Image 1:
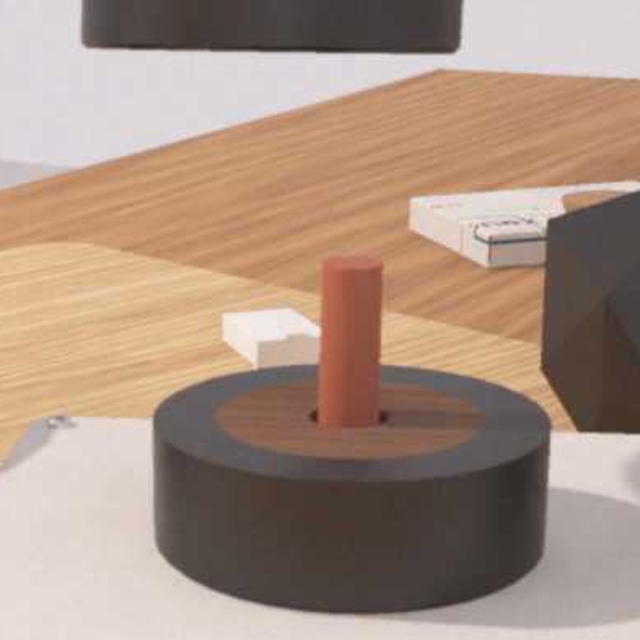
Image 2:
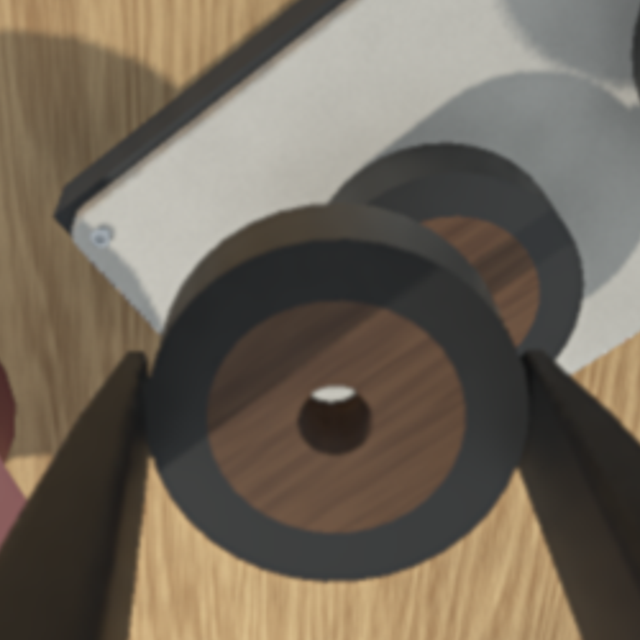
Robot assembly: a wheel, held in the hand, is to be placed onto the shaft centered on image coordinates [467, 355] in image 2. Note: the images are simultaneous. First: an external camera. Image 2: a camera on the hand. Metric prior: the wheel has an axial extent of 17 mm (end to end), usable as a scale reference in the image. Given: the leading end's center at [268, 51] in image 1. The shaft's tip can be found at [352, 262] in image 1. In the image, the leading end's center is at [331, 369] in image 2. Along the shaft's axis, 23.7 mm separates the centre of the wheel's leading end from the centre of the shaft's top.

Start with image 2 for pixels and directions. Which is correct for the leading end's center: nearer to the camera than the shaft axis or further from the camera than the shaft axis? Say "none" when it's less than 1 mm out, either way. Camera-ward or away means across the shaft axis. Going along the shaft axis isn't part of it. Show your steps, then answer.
Image 2: leading end at [331, 369], shaft at [467, 355]
Image 1: leading end at [268, 51], shaft at [352, 262]
Let g be the gap along the axis, d the offset away from image 2's camera, and s the offset to the right in image 2
s ≈ -21.2 mm
In image 2 it looks -4.9 mm out along the axis: 0.52 g + 0.85 d + 0.09 s = -4.9
In image 1 it looks 28.7 mm out along the axis: 0.97 g - 0.2 d - 0.09 s = 28.7
Solving: g = 23.9 mm, d = -18.1 mm
Answer: Nearer
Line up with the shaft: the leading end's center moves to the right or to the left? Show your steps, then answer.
Leading end at [331, 369], shaft at [467, 355]
Gap along the axis ≈ 23.7 mm
Pushed straight on, it lands at [320, 297]
Its miss has a component of 126.4 px to the left
Scale that way ≈ 5.95 px/mm
Offset = 126.4 / 5.95 = 21.2 mm
Answer: Right
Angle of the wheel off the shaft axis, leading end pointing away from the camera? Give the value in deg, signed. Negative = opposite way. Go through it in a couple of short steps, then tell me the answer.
If it were straight, the wheel would be seen about 30° from end-on
It's seen about 24° from end-on
Its tail end leans 30 - 24 = 6° nearer to the camera, so its leading end points further from the camera
Answer: 6
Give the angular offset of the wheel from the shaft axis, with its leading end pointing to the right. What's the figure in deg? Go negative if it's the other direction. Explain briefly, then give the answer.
Leading end at [331, 369]
10 mm back along its center line: [333, 398]
If it were straight, that would be at [336, 404]
The difference has a component of 1.3 px to the left
At about 7.13 px/mm, that's 1.3 / 7.13 = 0.2 mm
Its tail end leans asin(0.2 / 10) = 1° that way, so its leading end points to the right
Answer: 1
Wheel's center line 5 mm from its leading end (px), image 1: [269, 13]
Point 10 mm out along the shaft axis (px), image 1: [353, 184]
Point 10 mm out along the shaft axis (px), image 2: [478, 385]
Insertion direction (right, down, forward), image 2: [-0.02, -0.47, 0.88]
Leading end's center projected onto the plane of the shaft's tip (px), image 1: [266, 222]
